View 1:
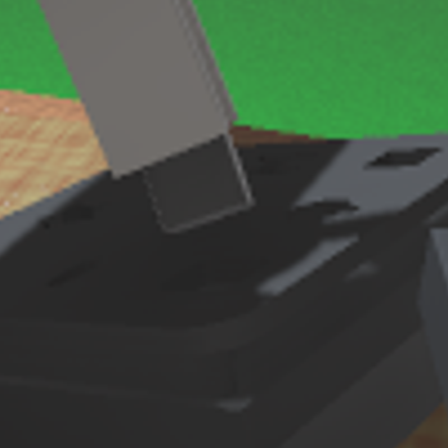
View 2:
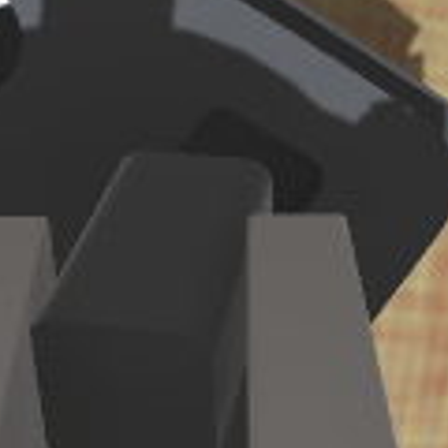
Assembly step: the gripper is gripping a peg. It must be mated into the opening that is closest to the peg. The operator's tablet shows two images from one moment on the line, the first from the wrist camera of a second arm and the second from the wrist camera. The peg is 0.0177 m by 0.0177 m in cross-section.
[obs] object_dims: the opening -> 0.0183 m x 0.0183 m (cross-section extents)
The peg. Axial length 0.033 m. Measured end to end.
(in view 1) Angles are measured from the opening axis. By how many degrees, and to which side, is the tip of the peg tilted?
6° to the right
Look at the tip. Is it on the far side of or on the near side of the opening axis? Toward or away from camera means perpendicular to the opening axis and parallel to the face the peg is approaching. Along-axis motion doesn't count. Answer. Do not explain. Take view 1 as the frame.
Far side
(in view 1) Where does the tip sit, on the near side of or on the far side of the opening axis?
Far side
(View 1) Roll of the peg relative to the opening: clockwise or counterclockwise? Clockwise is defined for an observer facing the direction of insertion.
Counterclockwise
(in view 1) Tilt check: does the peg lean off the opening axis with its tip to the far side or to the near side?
Near side
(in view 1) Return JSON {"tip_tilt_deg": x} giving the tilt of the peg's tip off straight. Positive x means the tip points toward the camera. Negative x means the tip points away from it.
{"tip_tilt_deg": 19}
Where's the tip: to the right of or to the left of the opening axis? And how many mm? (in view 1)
2 mm right
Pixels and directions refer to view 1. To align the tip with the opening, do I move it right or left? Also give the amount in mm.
2 mm left
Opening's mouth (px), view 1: (214, 274)
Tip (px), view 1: (209, 218)
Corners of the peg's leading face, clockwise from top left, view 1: (161, 231), (247, 201), (255, 205), (175, 233)
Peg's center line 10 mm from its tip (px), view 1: (193, 171)
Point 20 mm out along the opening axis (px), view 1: (192, 178)
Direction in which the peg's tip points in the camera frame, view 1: [0.32, 0.94, -0.09]
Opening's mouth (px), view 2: (233, 194)
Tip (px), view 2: (197, 221)
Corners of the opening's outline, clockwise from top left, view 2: (212, 98), (333, 171), (253, 283), (133, 218)
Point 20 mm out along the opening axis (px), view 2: (255, 262)
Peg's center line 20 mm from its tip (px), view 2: (155, 322)
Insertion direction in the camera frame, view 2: [-0.12, -0.48, 0.87]
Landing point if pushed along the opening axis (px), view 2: (190, 189)
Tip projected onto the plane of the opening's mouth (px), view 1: (220, 265)
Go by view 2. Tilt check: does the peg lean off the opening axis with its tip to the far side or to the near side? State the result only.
Near side
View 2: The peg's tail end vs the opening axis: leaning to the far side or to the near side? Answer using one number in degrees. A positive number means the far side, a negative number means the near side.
4
